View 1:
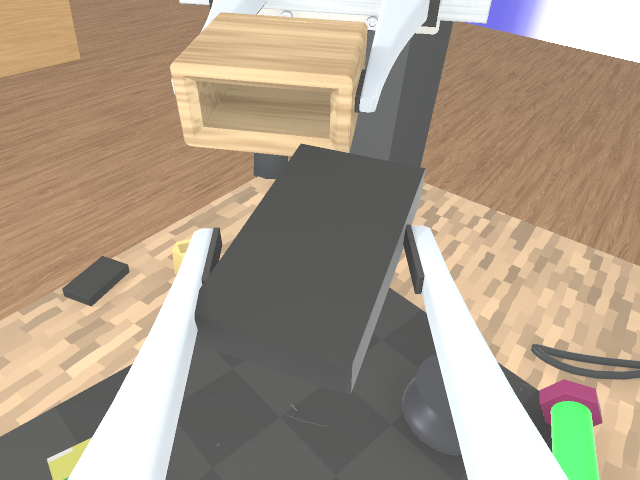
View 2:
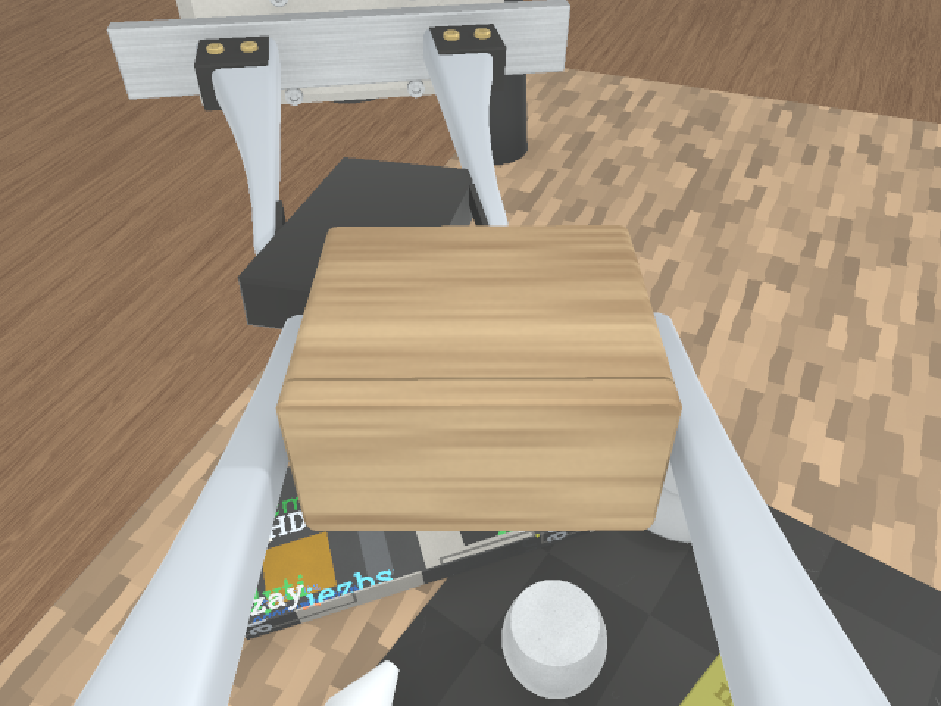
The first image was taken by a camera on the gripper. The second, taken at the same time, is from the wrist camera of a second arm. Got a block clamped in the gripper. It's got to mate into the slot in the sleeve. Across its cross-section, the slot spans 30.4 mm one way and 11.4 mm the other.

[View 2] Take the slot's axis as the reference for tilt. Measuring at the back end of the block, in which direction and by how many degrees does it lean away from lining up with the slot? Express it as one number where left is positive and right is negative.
-12°
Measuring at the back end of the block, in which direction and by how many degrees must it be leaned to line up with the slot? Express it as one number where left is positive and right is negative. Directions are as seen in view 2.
+12°
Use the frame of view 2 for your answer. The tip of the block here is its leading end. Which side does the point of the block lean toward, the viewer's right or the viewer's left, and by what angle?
The viewer's left, 12°
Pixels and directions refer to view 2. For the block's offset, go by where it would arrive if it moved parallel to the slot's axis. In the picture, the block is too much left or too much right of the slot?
Too much left
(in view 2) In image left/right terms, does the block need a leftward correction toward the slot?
No
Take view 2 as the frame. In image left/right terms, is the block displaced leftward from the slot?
Yes
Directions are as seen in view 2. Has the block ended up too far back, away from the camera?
Yes
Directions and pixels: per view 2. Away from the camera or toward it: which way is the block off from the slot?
away
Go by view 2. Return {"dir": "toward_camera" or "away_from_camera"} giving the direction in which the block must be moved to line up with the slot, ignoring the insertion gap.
{"dir": "toward_camera"}
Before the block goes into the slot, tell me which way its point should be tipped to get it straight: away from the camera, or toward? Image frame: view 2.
Away
